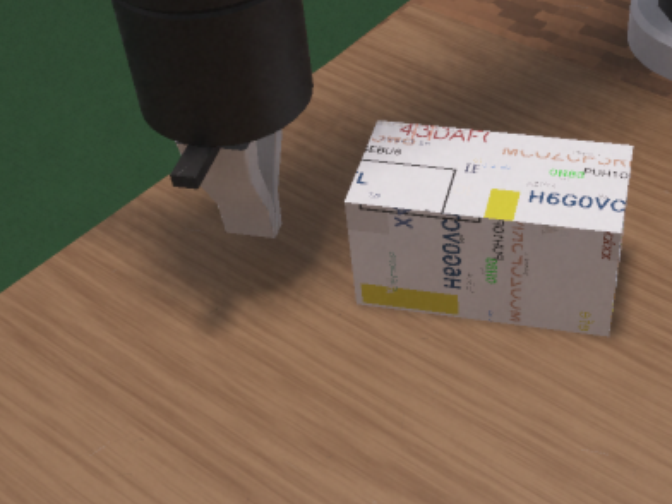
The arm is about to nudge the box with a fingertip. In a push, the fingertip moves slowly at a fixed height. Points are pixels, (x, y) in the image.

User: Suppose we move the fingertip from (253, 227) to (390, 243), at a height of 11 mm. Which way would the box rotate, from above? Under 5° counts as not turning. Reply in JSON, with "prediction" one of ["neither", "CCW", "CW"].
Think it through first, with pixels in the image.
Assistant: In the image, it goes mostly right.
The center of mass is at (491, 226). Projected to the push's height, it's at (491, 255).
The push's line passes through the center of mass.
Pushing right, through the center of mass, slides it with almost no turn.
Answer: {"prediction": "neither"}
